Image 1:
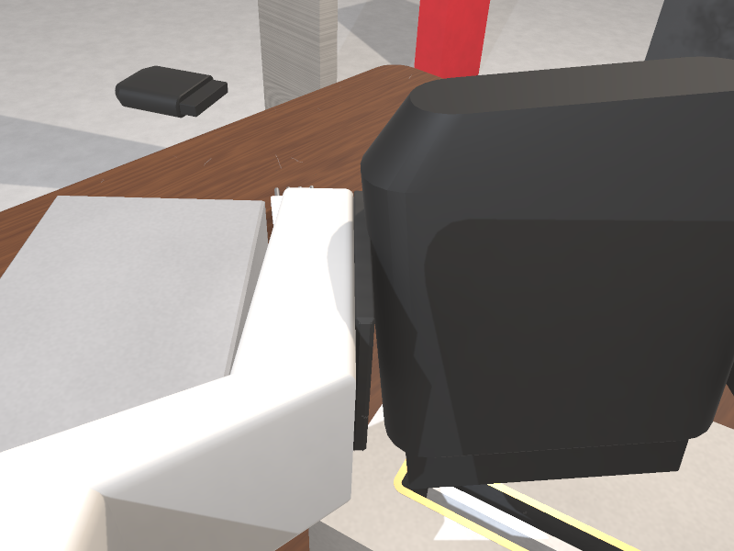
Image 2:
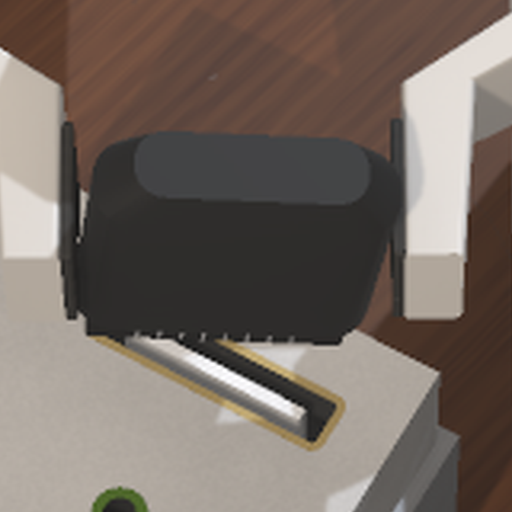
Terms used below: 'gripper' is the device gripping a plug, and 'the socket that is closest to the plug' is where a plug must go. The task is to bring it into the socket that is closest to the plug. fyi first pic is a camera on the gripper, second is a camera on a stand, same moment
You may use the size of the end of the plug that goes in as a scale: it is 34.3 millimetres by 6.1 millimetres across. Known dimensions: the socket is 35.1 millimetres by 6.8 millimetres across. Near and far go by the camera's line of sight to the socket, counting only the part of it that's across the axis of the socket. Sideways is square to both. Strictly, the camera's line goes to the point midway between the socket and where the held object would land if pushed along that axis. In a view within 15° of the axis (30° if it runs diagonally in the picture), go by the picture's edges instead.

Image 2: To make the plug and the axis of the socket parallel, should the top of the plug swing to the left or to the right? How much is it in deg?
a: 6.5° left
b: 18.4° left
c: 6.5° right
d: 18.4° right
a
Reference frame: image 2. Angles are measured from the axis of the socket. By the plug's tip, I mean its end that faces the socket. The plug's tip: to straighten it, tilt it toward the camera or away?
Toward, by 4.8°.
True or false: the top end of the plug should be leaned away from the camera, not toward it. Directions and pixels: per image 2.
True
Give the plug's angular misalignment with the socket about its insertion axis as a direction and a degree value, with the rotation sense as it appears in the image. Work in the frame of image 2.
anticlockwise 30.3 deg
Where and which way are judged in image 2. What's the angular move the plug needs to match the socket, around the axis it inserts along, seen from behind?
30.3 degrees clockwise
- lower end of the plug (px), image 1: (537, 461)
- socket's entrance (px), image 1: (517, 521)
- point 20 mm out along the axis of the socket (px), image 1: (548, 439)
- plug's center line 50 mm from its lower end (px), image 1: (582, 87)
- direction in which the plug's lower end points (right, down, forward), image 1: [0.08, 0.82, 0.57]
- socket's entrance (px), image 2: (214, 367)
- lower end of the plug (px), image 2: (213, 320)
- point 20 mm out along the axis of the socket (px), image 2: (211, 300)
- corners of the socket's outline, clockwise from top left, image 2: (116, 290), (339, 405), (314, 444), (90, 329)
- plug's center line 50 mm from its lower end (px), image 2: (251, 168)
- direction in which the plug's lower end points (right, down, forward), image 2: [-0.08, 0.39, 0.92]
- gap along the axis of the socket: 15 mm
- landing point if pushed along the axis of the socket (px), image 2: (215, 368)
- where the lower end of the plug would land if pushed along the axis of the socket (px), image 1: (516, 519)
